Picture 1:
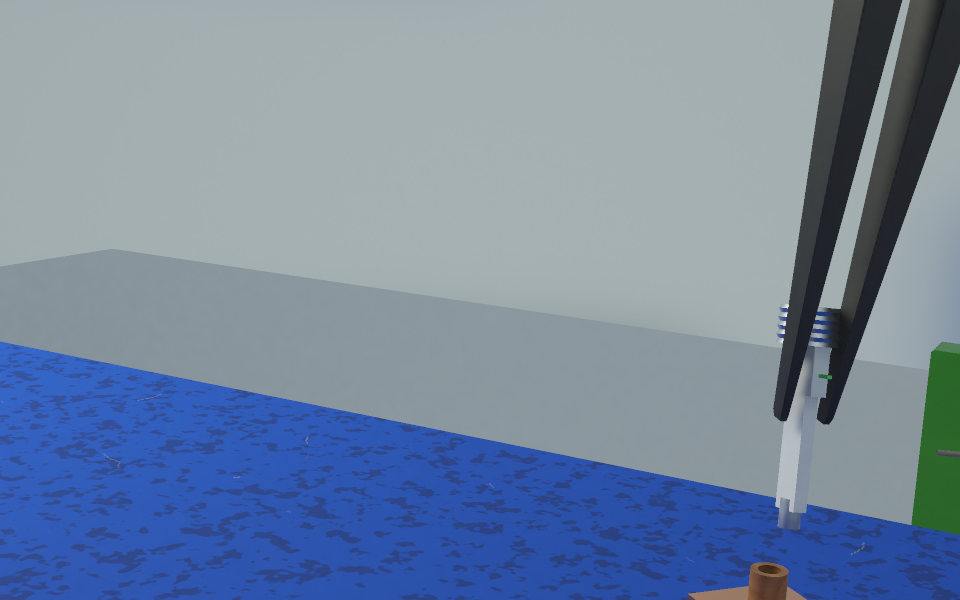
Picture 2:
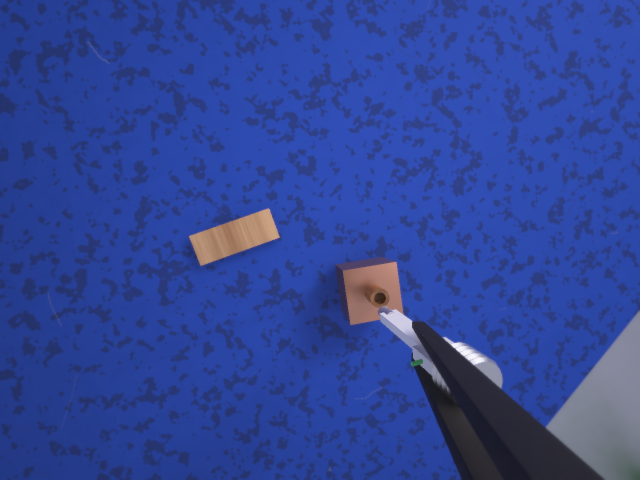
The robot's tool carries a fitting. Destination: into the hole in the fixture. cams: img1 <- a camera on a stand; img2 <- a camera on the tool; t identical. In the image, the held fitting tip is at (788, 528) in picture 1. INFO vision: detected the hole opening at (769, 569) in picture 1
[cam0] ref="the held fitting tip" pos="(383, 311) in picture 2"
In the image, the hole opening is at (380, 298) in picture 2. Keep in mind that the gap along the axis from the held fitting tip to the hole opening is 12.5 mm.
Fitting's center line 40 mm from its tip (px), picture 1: (804, 377)
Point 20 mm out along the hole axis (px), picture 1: (776, 498)
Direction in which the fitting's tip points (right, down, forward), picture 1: [-0.10, 0.99, 0.01]
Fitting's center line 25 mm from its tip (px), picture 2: (413, 334)
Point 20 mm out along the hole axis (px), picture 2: (393, 309)
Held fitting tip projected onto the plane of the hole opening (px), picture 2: (375, 304)
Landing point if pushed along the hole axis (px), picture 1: (784, 572)
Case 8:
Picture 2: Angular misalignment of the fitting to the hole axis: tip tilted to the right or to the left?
Left
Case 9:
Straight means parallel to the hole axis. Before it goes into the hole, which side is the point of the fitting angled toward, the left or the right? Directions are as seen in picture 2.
It's angled toward the left.
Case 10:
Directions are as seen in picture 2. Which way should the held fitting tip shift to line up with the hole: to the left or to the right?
Right
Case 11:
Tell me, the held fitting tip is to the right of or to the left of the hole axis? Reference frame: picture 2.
Left
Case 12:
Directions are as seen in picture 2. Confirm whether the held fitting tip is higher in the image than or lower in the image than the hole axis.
Lower
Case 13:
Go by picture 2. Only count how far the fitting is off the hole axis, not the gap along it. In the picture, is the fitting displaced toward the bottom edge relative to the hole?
Yes
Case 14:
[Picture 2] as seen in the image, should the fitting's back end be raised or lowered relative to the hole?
it should be raised.
